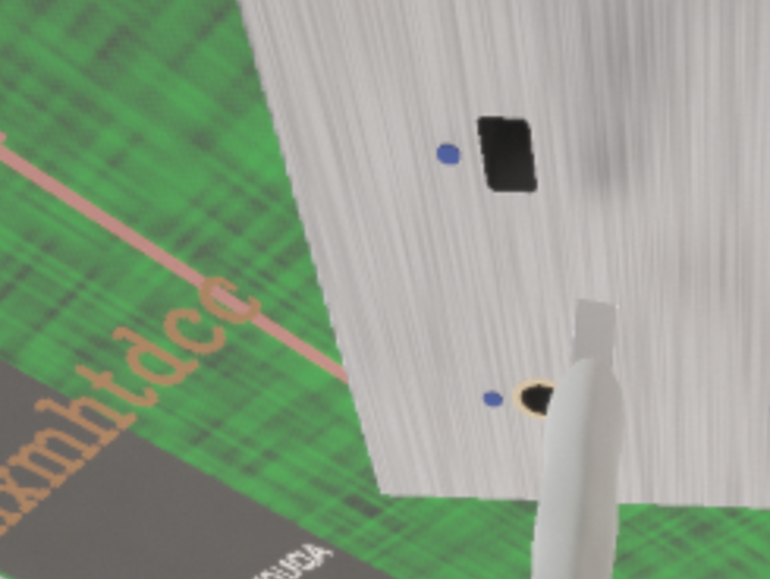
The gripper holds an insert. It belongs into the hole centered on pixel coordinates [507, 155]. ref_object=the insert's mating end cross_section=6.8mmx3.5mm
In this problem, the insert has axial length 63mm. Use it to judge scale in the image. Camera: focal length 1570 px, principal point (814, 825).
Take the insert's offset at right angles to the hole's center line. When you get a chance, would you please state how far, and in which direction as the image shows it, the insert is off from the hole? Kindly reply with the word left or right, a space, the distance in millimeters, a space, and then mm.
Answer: right 8.9 mm

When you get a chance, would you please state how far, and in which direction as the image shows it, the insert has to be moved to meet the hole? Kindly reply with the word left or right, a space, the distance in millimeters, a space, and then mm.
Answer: left 8.9 mm

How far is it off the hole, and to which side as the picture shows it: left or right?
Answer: 8.9 mm to the right

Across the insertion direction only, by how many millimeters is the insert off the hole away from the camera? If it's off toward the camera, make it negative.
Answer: +8.0 mm

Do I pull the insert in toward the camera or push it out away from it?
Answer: Pull it in toward the camera, 8.0 mm.

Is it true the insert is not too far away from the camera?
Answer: No

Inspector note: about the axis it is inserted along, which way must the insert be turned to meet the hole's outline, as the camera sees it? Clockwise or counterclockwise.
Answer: counterclockwise

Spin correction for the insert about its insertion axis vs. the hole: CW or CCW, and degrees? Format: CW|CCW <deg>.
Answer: CCW 9.0
